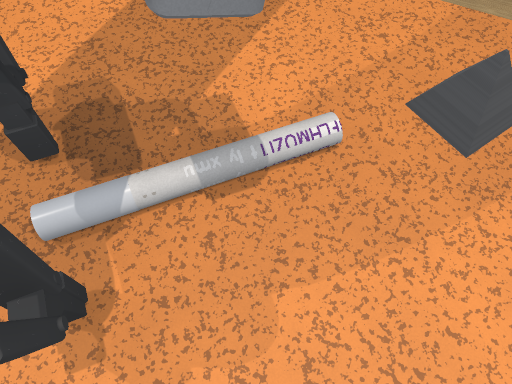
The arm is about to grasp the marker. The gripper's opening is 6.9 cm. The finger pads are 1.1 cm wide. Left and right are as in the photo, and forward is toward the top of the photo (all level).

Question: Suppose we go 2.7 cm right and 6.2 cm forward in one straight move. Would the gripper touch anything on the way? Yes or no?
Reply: Yes
